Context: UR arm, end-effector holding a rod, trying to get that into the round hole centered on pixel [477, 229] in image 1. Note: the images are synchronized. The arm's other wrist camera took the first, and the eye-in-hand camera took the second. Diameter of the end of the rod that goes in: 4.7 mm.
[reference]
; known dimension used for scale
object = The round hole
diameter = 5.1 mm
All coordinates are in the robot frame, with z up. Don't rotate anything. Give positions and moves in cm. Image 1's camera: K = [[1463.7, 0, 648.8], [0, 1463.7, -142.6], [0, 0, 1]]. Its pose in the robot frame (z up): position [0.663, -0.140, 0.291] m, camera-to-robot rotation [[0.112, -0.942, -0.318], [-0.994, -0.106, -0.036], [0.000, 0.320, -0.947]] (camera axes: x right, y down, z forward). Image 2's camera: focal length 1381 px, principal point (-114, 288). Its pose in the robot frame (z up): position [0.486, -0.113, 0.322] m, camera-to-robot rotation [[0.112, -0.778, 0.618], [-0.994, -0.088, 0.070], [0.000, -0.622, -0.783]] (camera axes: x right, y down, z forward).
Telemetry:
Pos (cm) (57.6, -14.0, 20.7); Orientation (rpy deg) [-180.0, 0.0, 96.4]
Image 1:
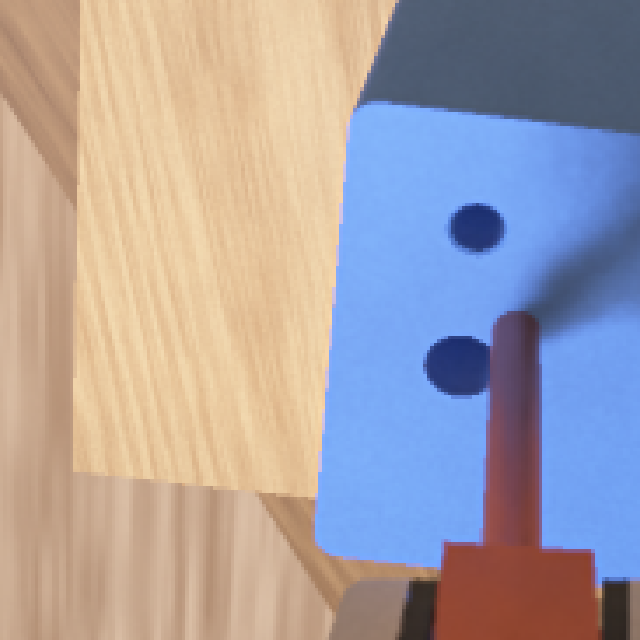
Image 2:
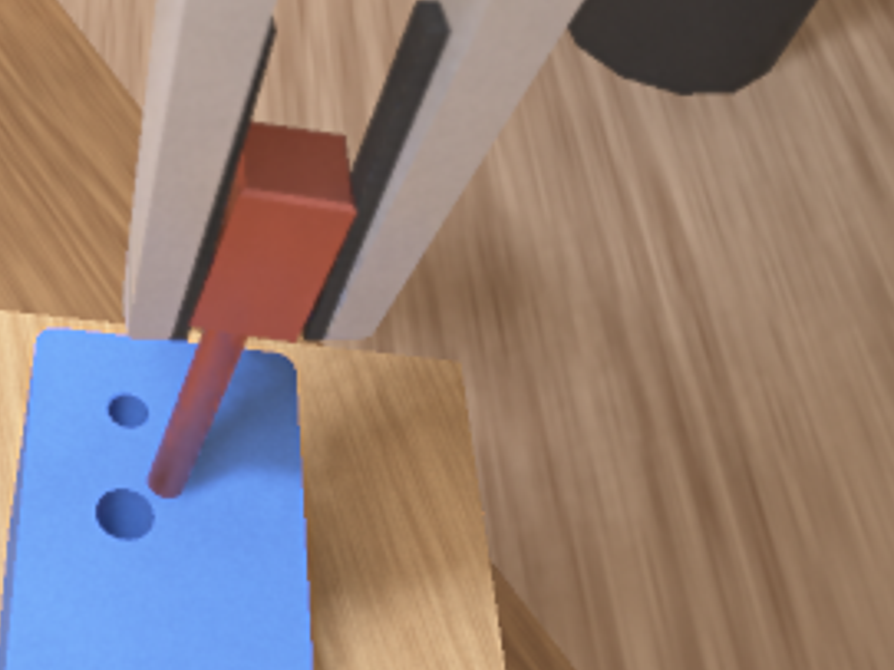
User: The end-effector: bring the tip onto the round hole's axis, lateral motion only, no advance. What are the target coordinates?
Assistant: (58.6, -13.6, 20.7)

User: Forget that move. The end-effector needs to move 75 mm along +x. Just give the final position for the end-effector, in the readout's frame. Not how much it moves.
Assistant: (65.1, -14.0, 20.7)
